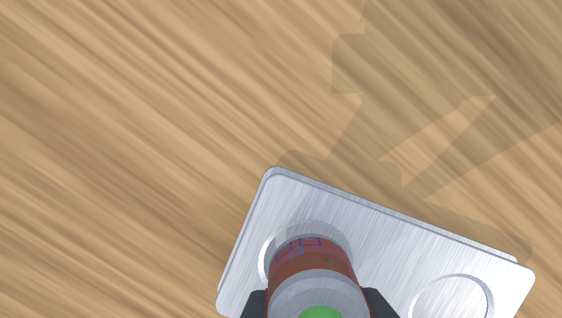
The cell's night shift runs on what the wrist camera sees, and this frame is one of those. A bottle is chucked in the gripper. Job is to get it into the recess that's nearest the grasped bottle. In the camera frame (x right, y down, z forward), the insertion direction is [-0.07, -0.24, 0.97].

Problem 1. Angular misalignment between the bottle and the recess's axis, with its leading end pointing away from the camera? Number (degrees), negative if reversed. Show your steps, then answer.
If it were straight, the bottle would be seen about 31° from end-on
It's seen about 30° from end-on
Its rear end leans 31 - 30 = 1° closer to the camera, so its leading end points farther from the camera
Answer: 1
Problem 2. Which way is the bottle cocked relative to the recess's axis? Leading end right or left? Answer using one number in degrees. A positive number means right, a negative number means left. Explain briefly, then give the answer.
Leading end at (309, 268)
20 mm back along its center line: (314, 301)
If it were straight, that would be at (318, 301)
The difference has a component of 3.4 px left
At about 3.18 px/mm, that's 3.4 / 3.18 = 1.1 mm
Its rear end leans asin(1.1 / 20) = 3° that way, so its leading end points right
Answer: 3
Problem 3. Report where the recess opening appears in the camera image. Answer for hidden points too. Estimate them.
(305, 263)
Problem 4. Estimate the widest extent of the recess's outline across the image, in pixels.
85 px
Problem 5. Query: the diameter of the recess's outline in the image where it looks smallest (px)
76 px
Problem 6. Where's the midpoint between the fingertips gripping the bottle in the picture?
(313, 294)
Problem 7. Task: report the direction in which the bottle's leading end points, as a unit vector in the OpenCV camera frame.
[-0.02, -0.23, 0.97]
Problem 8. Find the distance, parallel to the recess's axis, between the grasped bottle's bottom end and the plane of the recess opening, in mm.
2.4 mm
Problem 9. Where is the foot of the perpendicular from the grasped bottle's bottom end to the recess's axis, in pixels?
(306, 267)
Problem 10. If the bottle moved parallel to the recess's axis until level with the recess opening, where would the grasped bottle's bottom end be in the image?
(308, 265)
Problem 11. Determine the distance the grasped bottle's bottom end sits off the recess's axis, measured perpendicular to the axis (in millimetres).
1.1 mm
